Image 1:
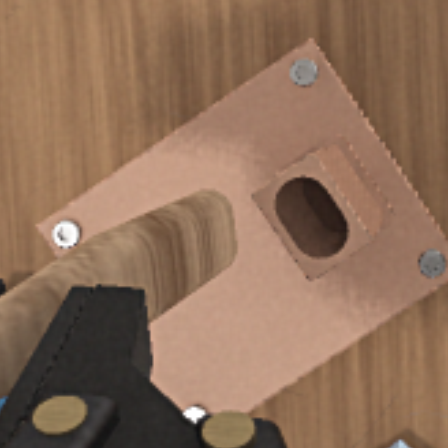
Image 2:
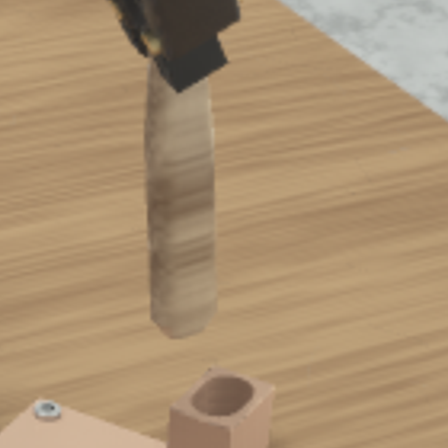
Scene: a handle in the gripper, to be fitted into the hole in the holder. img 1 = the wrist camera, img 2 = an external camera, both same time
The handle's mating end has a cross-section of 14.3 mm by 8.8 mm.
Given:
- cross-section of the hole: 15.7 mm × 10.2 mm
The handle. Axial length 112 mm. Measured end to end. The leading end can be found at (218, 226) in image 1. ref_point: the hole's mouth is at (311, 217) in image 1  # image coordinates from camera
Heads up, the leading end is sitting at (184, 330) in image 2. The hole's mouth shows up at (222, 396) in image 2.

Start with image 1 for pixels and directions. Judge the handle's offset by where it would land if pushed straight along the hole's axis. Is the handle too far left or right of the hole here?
left
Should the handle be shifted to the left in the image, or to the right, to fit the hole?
It should be shifted to the right.
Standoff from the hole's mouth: 0.0065 m
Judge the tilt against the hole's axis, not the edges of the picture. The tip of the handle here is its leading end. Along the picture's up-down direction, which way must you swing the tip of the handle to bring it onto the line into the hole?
Downward
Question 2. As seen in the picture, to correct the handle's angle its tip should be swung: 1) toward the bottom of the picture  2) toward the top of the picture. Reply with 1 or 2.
1
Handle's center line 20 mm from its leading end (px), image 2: (182, 240)
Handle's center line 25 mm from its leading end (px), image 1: (163, 257)
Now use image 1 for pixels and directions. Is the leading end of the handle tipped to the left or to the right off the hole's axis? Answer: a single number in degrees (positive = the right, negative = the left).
6
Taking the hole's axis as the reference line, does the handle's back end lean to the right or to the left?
Left
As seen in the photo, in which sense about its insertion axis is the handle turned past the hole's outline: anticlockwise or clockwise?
clockwise
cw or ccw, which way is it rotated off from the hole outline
cw
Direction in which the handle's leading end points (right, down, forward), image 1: [0.12, -0.13, 0.98]
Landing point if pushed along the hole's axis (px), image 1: (226, 222)
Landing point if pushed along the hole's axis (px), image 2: (182, 358)
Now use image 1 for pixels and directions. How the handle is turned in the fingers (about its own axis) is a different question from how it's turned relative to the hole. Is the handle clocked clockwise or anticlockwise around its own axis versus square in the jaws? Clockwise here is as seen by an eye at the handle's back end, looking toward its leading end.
Anticlockwise
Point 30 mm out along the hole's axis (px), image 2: (235, 264)
